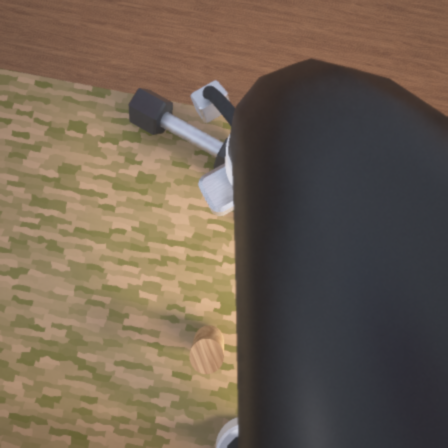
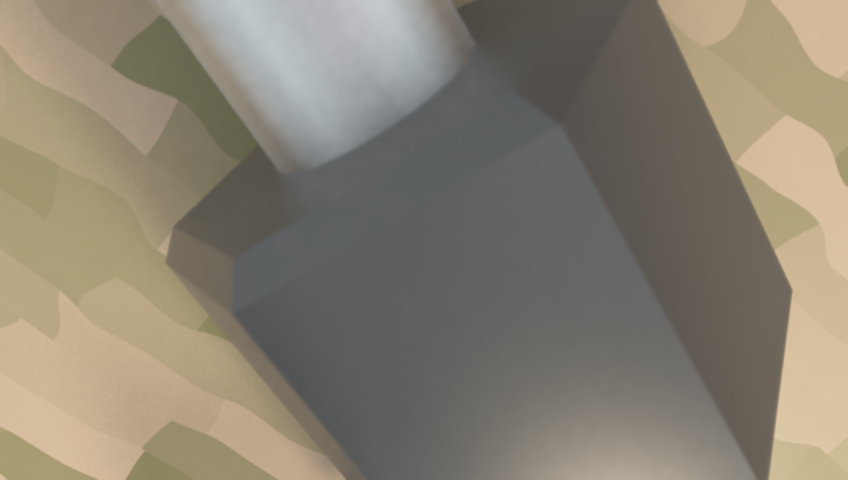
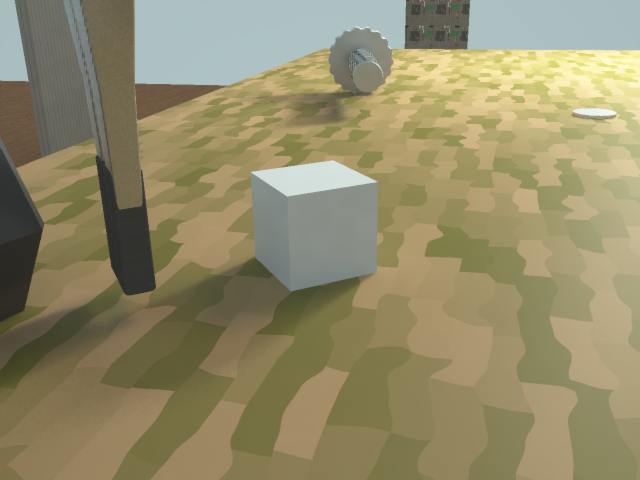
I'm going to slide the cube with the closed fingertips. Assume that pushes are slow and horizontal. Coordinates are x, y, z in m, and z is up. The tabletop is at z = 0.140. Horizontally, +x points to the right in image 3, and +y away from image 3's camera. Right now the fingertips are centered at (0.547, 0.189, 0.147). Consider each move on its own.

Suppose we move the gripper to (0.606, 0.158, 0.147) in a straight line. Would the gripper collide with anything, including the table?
No

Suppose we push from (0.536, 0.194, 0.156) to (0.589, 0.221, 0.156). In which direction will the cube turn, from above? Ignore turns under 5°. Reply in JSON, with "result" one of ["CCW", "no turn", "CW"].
{"result": "CW"}

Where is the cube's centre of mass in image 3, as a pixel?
(313, 221)

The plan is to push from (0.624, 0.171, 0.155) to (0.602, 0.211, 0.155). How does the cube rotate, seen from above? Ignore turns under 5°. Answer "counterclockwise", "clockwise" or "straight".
counterclockwise

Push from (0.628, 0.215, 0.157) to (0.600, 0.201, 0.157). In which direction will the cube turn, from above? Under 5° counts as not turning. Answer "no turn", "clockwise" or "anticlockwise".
clockwise

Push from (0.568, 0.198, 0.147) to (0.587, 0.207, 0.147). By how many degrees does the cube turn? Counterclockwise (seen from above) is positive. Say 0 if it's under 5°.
0

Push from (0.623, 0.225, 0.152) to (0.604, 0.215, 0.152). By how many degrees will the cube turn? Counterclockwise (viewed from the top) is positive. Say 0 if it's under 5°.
0

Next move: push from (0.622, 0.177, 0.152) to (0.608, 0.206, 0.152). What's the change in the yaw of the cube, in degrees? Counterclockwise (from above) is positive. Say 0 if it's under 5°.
25
